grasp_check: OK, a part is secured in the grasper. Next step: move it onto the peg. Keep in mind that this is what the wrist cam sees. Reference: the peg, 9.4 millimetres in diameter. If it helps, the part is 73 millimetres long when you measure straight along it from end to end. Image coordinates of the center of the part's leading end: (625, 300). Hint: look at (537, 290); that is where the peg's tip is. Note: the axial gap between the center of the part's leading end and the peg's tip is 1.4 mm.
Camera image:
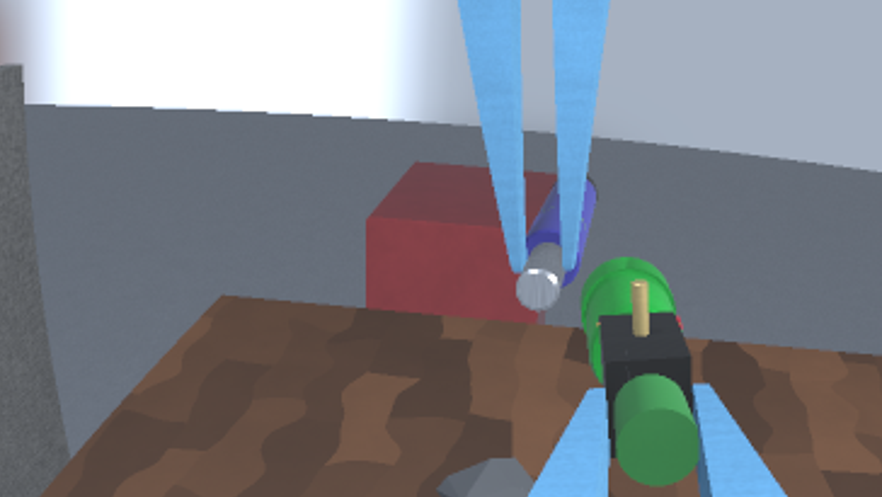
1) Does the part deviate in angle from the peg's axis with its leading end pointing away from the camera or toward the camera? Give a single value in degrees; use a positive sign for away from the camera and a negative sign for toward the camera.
+1

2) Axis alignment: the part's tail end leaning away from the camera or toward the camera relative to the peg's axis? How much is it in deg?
1 degree toward

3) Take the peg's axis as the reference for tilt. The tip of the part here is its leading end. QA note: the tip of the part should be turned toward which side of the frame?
Right

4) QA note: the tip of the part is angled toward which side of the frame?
Left

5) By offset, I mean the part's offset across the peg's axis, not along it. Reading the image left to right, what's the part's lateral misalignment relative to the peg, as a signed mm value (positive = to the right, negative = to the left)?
+18.8 mm

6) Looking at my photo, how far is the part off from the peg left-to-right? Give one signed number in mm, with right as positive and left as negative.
+18.8 mm
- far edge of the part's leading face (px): (616, 342)
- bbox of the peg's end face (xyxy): [519, 273, 555, 308]
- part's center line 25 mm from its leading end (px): (634, 338)
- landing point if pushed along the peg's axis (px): (625, 298)
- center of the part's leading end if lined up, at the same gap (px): (536, 292)
